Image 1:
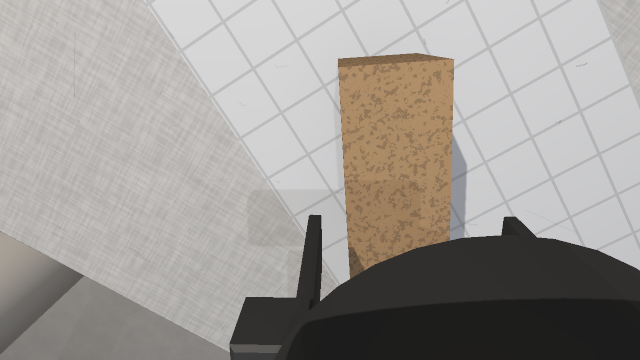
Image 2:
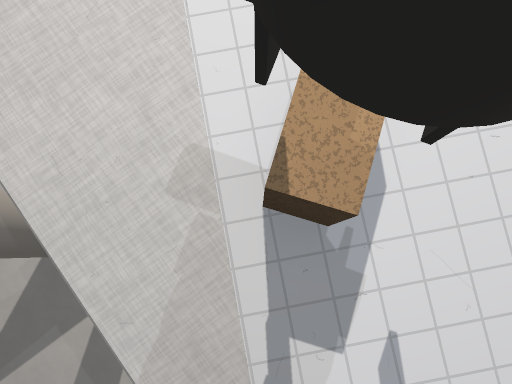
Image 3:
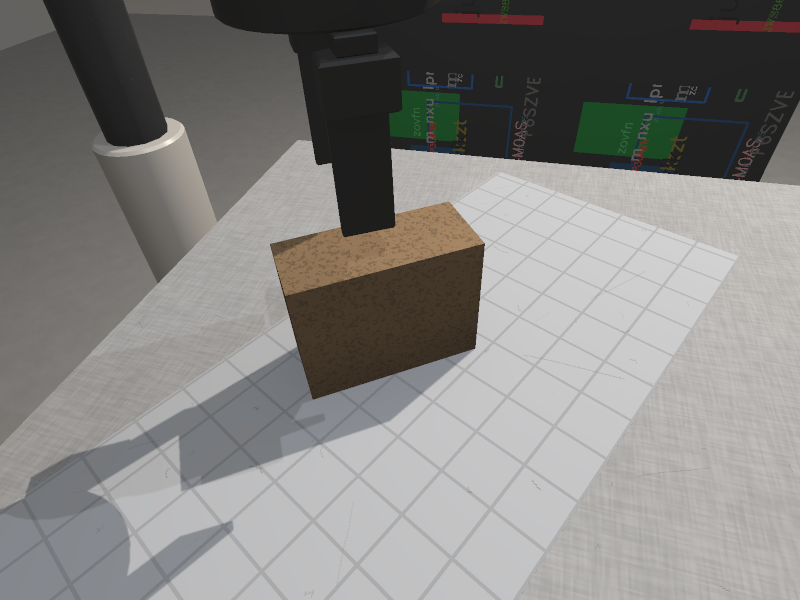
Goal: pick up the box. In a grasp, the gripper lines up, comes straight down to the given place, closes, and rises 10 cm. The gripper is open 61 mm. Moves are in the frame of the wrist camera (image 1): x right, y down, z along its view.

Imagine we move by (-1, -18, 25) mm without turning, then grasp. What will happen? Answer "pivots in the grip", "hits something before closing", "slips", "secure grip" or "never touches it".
never touches it

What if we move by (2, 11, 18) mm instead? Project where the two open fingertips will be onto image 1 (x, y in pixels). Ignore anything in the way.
(328, 262) and (485, 265)

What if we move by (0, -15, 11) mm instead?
(320, 197) and (484, 198)

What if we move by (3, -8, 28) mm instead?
(328, 212) and (477, 214)

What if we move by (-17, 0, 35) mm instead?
(281, 230) and (423, 232)
